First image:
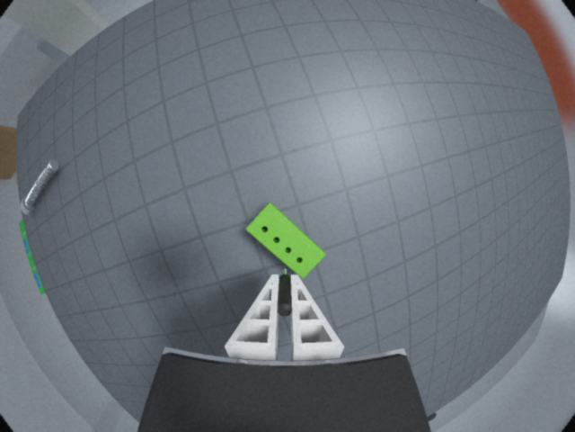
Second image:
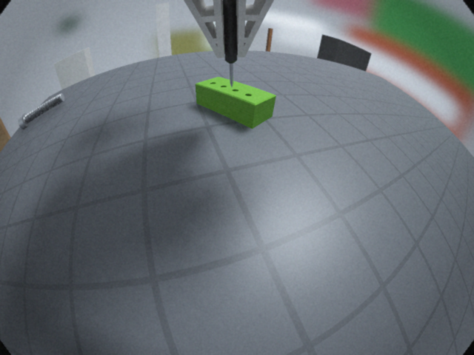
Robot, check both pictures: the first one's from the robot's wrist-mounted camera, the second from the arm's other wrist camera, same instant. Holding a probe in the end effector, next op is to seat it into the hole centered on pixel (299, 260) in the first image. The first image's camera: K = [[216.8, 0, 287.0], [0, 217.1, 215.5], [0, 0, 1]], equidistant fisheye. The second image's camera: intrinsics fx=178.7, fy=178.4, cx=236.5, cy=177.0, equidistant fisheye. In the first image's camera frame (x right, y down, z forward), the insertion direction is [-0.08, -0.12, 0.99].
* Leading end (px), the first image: (284, 268)
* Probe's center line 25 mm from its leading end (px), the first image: (284, 282)
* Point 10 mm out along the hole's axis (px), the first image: (301, 264)
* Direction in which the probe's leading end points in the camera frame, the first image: [-0.01, -0.13, 0.99]
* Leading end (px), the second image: (231, 87)
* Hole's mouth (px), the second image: (248, 94)
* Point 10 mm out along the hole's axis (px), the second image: (249, 81)
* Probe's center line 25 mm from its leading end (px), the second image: (230, 51)
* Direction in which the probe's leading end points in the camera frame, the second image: [0.01, 0.65, 0.76]
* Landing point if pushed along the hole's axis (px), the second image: (231, 96)
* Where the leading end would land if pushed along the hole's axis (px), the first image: (284, 265)

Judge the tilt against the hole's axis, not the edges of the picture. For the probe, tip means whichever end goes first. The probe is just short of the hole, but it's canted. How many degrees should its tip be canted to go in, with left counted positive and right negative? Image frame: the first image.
+4°

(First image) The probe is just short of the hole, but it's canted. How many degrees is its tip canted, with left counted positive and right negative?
-4°

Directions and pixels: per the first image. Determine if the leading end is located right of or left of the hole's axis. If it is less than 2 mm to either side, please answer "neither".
Left

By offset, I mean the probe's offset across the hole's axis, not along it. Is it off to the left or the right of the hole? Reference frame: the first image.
left

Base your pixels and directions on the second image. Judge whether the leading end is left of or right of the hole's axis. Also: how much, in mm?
11.3 mm left

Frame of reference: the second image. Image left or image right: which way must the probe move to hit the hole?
Image right
